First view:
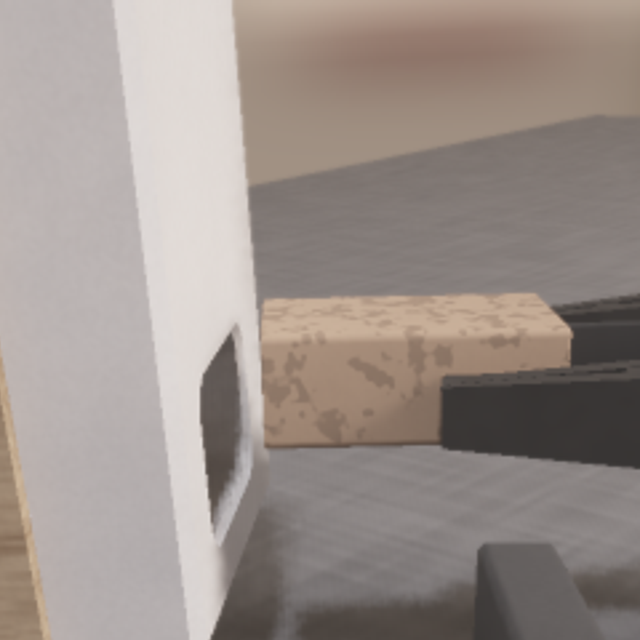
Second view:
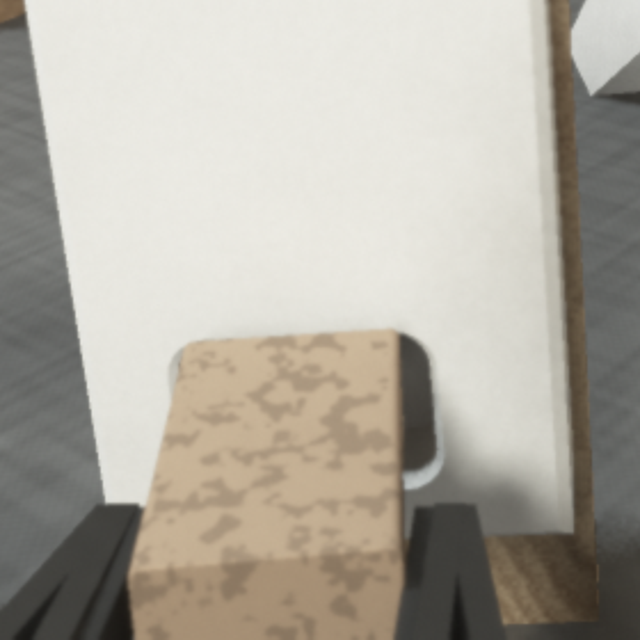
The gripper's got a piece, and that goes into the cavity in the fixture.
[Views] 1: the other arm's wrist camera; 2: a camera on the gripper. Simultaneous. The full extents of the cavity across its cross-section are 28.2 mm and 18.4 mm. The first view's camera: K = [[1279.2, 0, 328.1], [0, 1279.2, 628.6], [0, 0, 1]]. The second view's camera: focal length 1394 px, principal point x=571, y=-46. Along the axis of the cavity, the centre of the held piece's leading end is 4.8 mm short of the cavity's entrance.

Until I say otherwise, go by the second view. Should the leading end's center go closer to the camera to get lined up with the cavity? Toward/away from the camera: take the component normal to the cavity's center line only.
no

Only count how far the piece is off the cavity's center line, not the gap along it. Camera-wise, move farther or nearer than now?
Farther

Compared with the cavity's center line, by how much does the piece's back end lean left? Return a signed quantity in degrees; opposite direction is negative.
-7

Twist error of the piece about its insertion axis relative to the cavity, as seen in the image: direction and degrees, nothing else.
clockwise 3°
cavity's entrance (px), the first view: x=228, y=430
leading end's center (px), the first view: x=263, y=371
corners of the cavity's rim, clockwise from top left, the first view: x=240, y=323, x=252, y=463, x=215, y=549, x=198, y=389
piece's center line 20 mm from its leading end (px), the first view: x=435, y=366
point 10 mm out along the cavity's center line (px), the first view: x=312, y=428
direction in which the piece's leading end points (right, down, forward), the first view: [-1.00, 0.03, -0.02]
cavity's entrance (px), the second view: x=307, y=415
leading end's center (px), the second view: x=295, y=385
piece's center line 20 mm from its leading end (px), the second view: x=282, y=512
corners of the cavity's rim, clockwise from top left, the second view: x=171, y=348, x=426, y=337, x=438, y=481, x=191, y=491
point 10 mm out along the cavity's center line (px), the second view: x=289, y=472
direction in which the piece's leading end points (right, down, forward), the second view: [-0.12, -0.30, 0.94]
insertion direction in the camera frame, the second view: [0.00, -0.27, 0.96]
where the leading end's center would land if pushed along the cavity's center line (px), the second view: x=303, y=360
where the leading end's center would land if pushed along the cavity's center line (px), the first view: x=223, y=372
